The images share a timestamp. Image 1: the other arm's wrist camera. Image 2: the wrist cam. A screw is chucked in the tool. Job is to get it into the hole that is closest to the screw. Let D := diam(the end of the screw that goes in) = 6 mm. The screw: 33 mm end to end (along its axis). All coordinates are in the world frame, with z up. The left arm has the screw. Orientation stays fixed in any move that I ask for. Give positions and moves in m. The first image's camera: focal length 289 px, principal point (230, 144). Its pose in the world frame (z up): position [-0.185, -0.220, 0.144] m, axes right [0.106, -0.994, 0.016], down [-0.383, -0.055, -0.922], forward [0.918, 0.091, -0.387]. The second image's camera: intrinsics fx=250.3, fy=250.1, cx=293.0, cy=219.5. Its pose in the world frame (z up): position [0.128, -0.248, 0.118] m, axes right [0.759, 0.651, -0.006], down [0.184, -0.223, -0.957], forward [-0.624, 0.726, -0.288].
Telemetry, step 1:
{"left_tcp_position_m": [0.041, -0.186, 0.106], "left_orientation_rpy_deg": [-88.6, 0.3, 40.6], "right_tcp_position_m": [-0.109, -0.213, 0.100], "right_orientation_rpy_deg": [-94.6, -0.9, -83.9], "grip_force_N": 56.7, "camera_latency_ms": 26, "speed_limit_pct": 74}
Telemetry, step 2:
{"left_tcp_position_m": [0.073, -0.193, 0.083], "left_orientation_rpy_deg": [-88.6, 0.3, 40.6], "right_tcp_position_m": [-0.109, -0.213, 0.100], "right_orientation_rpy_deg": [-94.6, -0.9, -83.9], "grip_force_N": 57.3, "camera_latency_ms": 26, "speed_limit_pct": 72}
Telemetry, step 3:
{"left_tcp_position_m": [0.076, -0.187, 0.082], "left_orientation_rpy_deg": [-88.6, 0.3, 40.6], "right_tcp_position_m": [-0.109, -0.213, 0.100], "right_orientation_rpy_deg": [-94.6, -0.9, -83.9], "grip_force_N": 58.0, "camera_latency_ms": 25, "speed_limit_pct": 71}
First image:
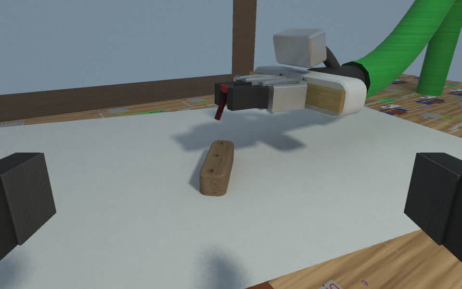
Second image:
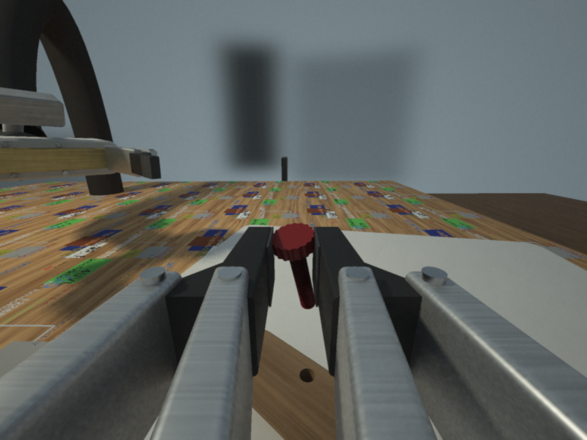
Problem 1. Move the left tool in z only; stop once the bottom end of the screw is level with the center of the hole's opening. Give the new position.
[0.076, -0.187, 0.044]
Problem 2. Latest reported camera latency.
25 ms
